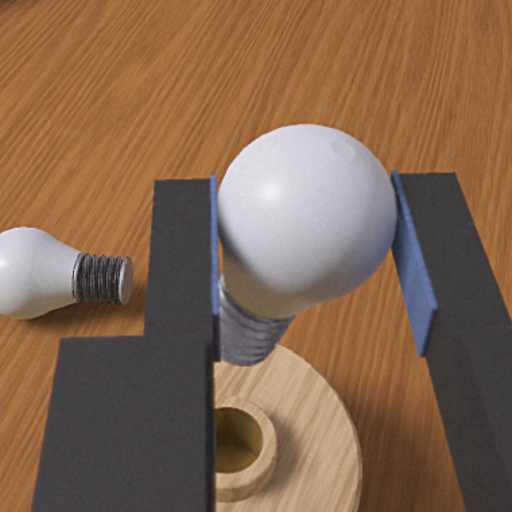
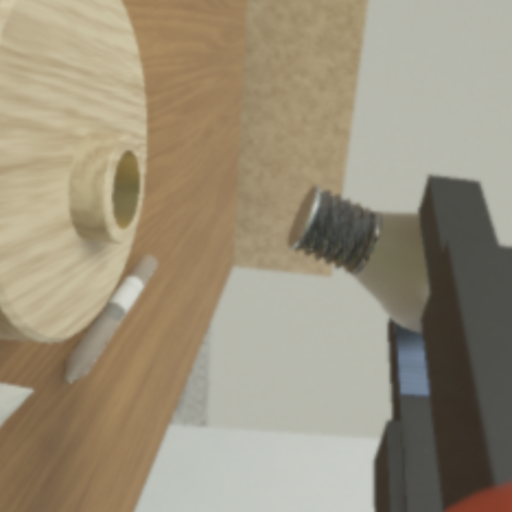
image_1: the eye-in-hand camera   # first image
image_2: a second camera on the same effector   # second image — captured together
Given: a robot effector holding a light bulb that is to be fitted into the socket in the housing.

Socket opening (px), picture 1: (226, 439)
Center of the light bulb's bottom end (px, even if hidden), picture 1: (235, 333)
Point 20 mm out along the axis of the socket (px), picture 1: (225, 390)
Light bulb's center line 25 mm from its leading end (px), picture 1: (280, 255)
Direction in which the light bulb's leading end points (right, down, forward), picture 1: [-0.32, 0.70, 0.64]
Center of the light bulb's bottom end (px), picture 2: (301, 216)
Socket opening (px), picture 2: (127, 190)
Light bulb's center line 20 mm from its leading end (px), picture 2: (375, 248)
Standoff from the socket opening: 38.7 mm
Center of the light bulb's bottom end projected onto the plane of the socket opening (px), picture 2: (129, 196)
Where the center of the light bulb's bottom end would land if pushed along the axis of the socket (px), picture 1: (236, 435)

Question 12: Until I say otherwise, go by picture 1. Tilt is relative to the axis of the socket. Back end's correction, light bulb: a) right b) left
b

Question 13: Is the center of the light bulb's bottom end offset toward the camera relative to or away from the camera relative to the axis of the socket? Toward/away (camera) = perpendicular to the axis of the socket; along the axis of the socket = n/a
Away

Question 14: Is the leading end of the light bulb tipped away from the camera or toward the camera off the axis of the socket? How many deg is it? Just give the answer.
Away, 1°

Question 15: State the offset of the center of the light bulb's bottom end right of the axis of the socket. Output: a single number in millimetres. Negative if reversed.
2.3

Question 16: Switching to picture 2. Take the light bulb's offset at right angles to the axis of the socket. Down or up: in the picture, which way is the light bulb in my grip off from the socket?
down

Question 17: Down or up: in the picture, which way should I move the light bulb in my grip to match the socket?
up
